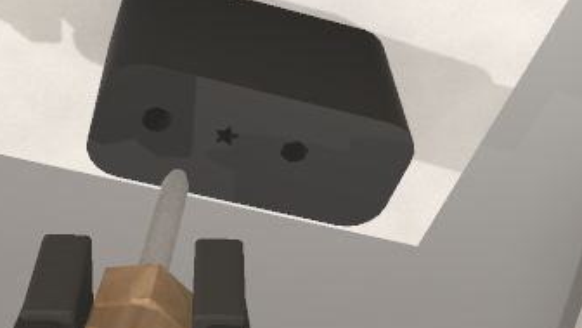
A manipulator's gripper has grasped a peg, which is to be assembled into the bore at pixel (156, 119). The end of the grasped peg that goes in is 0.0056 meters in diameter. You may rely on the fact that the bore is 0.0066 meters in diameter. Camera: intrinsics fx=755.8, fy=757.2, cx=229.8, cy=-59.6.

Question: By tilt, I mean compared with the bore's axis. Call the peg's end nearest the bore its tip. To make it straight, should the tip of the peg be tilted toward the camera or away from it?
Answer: The tip should be tilted 5° toward the camera.
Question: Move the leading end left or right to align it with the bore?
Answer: left
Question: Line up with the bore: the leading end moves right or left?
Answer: left
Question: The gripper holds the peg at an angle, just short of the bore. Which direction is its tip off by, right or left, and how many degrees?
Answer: Right, 7 degrees
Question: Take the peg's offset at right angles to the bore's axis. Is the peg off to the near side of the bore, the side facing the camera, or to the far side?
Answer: far
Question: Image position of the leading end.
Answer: [178, 175]
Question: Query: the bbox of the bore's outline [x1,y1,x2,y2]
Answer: [141, 107, 172, 131]
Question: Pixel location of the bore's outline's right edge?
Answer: [172, 121]
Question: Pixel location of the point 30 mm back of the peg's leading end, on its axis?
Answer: [148, 288]
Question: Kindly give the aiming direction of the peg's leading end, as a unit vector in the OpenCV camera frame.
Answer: [0.11, -0.37, 0.92]
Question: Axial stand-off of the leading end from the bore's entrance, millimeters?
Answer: 9.2 mm
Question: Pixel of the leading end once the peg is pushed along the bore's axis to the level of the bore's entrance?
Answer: [180, 144]
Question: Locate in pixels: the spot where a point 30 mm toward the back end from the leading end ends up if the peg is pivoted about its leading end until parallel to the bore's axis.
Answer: [168, 302]
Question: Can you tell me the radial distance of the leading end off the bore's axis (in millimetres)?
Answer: 8.7 mm
